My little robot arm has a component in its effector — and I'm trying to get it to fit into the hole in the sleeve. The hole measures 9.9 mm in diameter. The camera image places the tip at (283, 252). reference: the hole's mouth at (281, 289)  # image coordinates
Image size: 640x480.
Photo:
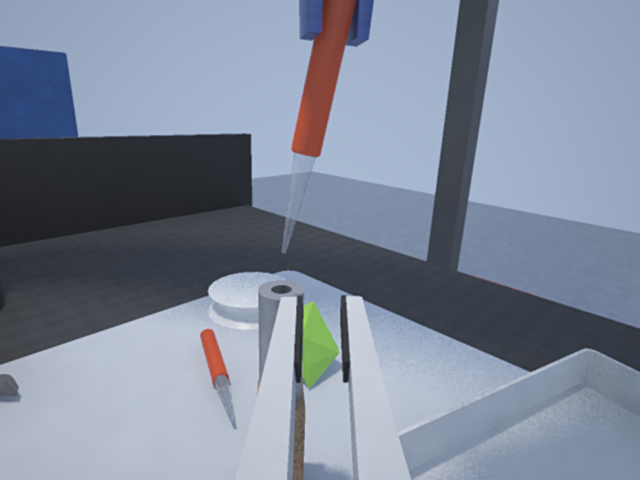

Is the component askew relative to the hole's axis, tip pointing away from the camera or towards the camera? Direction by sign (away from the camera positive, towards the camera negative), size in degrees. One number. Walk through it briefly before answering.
If it were straight, the component would be seen about 70° from end-on
It's seen about 72° from end-on
Its upper end leans 72 - 70 = 2° away from the camera, so its tip points towards the camera
=> -2

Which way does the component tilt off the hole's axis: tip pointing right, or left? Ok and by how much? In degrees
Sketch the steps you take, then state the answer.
Tip at (283, 252)
50 mm back along its center line: (308, 139)
If it were straight, that would be at (284, 136)
The difference has a component of 23.8 px right
At about 2.45 px/mm, that's 23.8 / 2.45 = 9.7 mm
Its upper end leans asin(9.7 / 50) = 11° that way, so its tip points left
=> Left, 11°

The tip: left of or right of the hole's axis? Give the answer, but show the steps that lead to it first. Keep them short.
Tip at (283, 252), hole at (281, 289)
Gap along the axis ≈ 20.2 mm
Pushed straight in, it lands at (283, 293)
Its miss has a component of 1.9 px right
Scale that way ≈ 2.16 px/mm
Offset = 1.9 / 2.16 = 0.9 mm
=> Right

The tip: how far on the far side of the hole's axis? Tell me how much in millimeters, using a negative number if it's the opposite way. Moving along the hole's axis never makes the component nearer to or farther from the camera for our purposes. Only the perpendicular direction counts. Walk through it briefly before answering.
Tip at (283, 252), hole at (281, 289)
Gap along the axis ≈ 20.2 mm
Pushed straight in, it lands at (283, 293)
Its miss has a component of 4.6 px towards the camera
Scale that way ≈ 0.94 px/mm
Offset = 4.6 / 0.94 = 4.9 mm
=> -4.9
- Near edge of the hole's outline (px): (281, 293)
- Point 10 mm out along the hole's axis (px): (281, 269)
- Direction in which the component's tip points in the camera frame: [-0.23, 0.94, 0.26]
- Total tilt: 11°
